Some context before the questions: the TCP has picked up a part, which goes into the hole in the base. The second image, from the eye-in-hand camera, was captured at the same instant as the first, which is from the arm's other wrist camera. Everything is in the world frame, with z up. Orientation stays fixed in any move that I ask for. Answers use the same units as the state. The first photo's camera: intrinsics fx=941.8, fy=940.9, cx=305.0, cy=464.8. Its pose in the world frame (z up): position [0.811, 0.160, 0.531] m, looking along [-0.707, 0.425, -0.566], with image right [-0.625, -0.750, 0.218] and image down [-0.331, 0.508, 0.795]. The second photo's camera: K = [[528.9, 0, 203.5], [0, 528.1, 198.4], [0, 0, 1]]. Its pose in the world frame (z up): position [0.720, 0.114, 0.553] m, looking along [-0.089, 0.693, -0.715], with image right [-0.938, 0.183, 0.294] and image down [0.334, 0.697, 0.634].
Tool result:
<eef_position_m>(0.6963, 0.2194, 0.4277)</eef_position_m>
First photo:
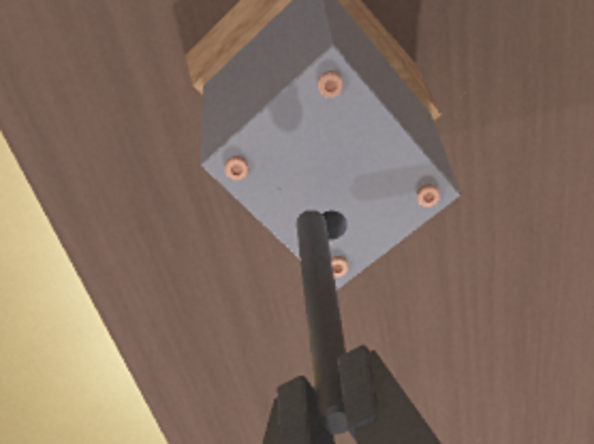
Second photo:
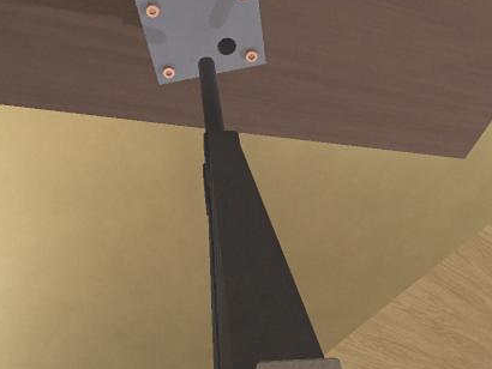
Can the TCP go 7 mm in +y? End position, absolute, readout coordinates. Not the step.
(0.6963, 0.2264, 0.4277)

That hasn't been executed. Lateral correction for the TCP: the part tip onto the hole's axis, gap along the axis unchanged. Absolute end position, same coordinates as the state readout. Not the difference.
(0.6875, 0.2201, 0.4298)
